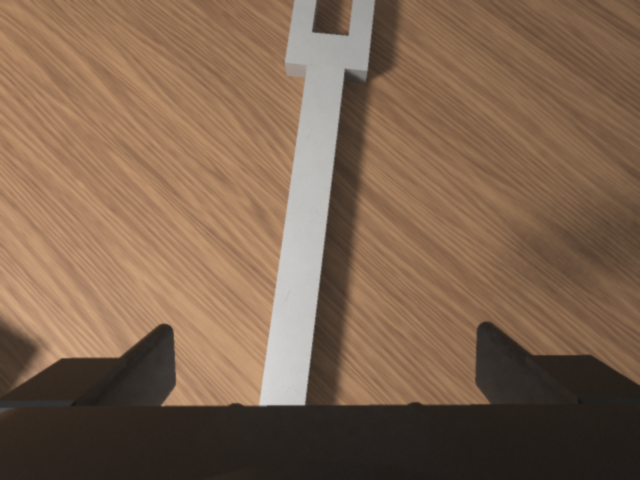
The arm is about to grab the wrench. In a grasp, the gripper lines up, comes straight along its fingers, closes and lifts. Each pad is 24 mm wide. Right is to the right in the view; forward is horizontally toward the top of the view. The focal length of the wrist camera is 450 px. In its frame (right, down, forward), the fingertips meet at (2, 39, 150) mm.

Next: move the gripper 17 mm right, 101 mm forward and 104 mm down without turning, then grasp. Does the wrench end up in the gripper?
Yes

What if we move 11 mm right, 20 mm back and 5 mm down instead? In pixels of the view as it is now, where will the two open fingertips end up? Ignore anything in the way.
(208, 418) and (509, 417)

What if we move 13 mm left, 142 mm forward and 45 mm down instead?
(199, 64) and (397, 61)

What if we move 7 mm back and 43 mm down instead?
(206, 372) and (443, 371)

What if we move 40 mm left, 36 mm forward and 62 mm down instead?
(140, 279) and (346, 277)

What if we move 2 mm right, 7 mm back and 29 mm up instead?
(147, 386) and (520, 384)

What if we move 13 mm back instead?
(172, 399) and (478, 397)

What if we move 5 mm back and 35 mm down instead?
(202, 368) and (448, 367)

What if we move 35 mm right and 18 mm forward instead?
(282, 303) and (575, 301)
